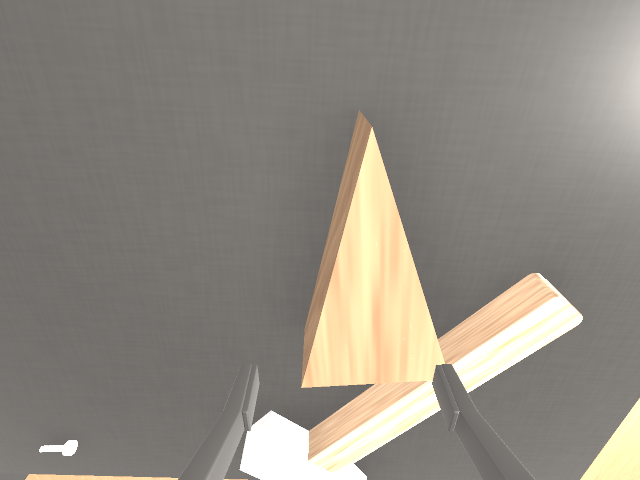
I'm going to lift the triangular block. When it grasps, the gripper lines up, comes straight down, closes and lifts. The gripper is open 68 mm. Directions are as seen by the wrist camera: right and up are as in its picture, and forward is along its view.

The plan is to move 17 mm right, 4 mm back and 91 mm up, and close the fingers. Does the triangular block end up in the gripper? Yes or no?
Yes

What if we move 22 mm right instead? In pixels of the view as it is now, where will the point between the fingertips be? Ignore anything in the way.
(403, 373)

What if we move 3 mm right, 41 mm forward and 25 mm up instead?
(345, 293)

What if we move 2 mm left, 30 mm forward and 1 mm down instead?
(336, 351)
